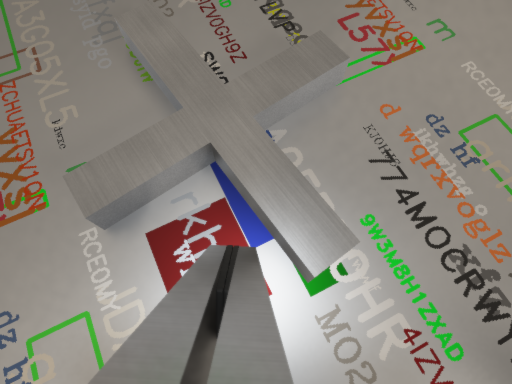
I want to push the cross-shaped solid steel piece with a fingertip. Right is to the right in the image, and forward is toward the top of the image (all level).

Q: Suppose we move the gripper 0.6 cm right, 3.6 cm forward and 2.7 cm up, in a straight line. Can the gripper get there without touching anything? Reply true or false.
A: true
